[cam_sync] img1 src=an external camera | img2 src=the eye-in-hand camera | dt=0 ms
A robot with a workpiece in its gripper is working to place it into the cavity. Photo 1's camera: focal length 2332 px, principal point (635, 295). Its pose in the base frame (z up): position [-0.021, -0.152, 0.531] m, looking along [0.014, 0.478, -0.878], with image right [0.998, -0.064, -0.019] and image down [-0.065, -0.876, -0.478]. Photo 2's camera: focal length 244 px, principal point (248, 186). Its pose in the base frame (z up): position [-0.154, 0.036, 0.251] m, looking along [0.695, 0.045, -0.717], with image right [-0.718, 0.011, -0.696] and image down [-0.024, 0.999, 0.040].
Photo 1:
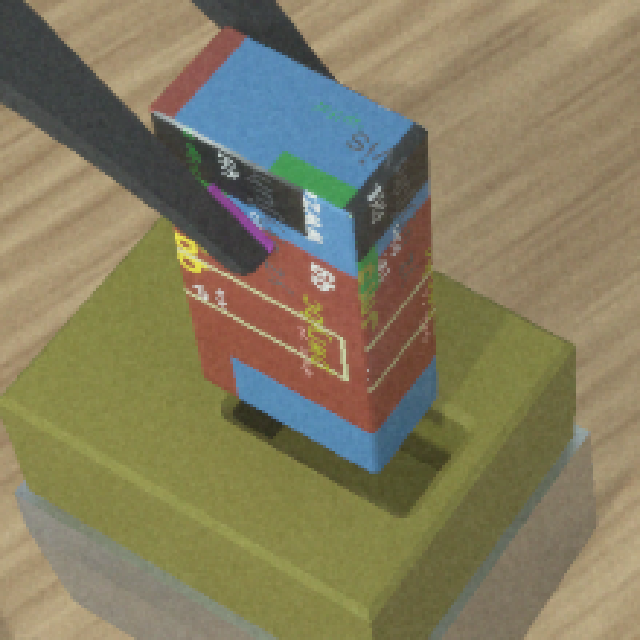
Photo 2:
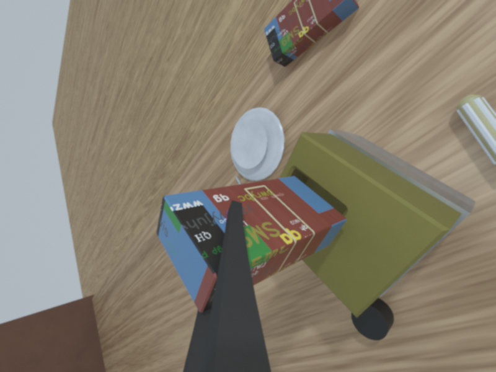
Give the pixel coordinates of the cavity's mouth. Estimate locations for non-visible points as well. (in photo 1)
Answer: (348, 417)

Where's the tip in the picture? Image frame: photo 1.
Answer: (320, 385)

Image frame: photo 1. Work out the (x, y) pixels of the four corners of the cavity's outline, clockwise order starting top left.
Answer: (295, 327), (470, 425), (405, 511), (227, 410)

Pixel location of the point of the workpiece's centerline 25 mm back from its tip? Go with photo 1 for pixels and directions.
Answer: (312, 316)

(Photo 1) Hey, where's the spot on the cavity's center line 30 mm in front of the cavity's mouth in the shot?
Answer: (337, 337)

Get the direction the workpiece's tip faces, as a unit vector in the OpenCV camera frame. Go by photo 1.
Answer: [-0.05, 0.55, 0.83]

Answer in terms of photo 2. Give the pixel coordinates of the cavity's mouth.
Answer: (308, 201)

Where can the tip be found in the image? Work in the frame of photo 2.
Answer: (310, 209)

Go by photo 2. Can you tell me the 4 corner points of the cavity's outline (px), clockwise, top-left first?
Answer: (293, 167), (345, 209), (325, 237), (279, 194)

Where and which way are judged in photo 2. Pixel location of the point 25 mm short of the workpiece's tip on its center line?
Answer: (283, 217)

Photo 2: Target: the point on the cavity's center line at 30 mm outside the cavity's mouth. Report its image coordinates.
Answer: (278, 209)

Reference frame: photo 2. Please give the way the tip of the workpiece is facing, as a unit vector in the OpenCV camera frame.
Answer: [0.74, -0.12, 0.66]

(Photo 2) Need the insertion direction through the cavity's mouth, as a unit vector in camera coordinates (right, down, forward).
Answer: [0.73, -0.12, 0.67]

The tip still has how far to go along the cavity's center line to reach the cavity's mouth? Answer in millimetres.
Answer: 6.5 mm

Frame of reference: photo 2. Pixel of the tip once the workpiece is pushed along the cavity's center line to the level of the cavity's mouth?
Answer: (316, 207)

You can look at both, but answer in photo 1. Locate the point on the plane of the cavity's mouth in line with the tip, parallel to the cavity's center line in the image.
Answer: (323, 402)

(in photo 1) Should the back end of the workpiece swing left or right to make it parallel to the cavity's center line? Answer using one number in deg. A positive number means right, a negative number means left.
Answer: -1

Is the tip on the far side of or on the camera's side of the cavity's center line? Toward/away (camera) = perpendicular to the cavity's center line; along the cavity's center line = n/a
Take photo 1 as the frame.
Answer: Far side

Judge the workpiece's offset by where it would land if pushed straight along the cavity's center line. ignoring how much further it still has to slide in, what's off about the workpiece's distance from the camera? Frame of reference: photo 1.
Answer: it's too far
